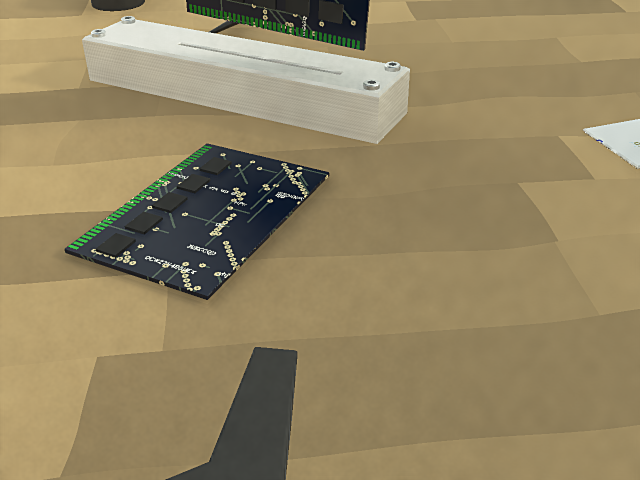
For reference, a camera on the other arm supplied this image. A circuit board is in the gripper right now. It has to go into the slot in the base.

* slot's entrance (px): [255, 57]
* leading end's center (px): [273, 30]
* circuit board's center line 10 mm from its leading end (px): [273, 7]
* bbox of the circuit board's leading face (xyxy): [190, 11, 361, 50]
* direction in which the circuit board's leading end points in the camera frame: [-0.04, 0.73, 0.69]
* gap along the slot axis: 11.8 mm
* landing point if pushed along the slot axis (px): [275, 58]
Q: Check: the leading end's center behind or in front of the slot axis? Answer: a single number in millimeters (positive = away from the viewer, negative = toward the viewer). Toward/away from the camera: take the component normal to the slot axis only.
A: -1.6
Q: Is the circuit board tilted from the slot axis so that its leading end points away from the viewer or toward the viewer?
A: away
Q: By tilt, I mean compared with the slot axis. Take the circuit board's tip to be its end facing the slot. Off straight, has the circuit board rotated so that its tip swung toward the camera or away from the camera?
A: Away from the camera
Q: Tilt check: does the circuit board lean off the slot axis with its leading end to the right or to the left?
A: left
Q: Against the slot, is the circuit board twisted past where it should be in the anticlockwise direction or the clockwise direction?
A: anticlockwise
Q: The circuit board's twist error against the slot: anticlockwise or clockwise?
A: The twist error is anticlockwise.
